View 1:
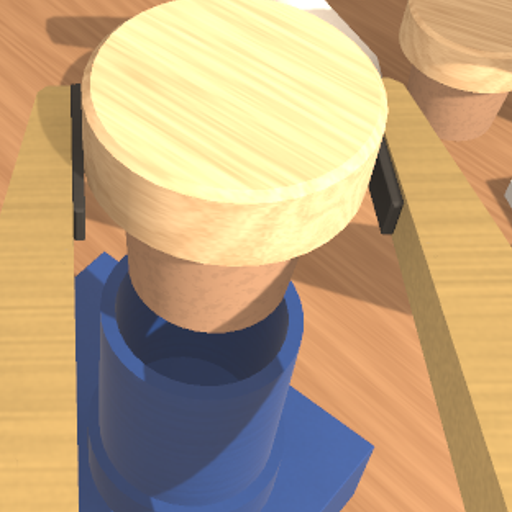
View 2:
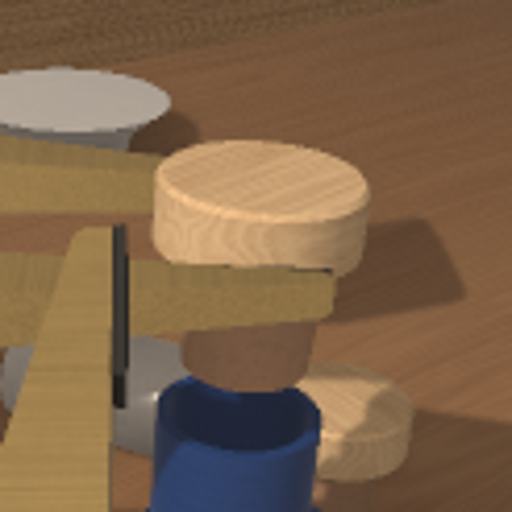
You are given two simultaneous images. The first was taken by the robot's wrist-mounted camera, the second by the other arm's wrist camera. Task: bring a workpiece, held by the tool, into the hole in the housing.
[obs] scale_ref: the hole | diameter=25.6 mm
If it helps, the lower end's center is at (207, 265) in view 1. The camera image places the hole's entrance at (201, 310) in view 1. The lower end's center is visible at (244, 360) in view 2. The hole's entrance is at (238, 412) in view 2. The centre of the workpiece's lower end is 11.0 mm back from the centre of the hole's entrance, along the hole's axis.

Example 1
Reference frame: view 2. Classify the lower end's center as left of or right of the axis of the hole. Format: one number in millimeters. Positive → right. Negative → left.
0.0
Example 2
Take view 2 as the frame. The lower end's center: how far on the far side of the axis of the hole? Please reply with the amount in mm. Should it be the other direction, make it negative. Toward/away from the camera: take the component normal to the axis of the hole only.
-0.1
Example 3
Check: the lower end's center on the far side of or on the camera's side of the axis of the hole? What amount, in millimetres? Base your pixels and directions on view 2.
camera's side, 0.1 mm
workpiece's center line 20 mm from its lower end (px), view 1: (220, 170)
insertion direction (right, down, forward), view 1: [0.04, 0.67, 0.74]
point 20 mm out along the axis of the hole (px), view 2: (248, 314)
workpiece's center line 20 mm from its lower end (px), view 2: (254, 257)
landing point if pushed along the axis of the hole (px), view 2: (238, 412)
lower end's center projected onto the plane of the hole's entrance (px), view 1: (201, 309)
